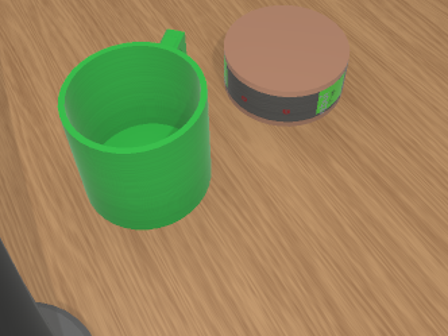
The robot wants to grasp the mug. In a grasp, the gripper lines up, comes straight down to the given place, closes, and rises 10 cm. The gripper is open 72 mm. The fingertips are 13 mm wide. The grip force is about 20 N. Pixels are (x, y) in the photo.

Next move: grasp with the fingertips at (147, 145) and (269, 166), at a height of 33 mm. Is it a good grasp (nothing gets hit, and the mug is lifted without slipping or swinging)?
Yes.
